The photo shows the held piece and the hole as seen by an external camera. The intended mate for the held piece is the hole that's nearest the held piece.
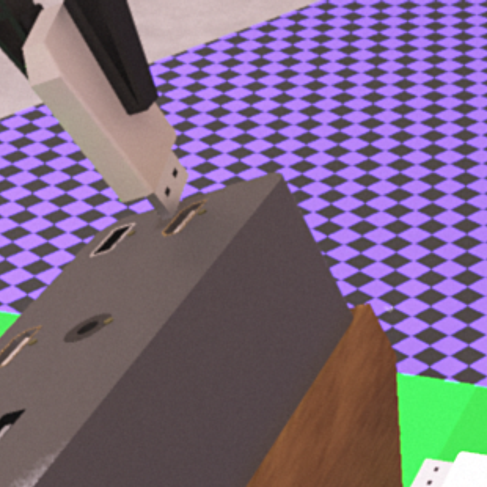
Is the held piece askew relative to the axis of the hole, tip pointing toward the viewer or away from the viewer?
Away
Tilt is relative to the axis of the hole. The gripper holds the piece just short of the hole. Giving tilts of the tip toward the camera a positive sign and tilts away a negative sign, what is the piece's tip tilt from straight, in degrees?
-13.4°
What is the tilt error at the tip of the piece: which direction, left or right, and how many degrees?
Right, 8.0°
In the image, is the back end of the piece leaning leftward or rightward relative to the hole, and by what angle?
Leftward, 8.0°
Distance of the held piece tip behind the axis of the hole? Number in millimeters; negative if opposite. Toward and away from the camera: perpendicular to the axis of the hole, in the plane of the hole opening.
2.3
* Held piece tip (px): (173, 199)
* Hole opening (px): (182, 218)
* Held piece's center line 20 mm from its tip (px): (121, 130)
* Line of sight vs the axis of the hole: 74.7 degrees
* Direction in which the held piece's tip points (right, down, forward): [0.42, 0.58, 0.69]
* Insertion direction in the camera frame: [0.38, 0.77, 0.51]
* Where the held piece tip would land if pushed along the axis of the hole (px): (182, 215)
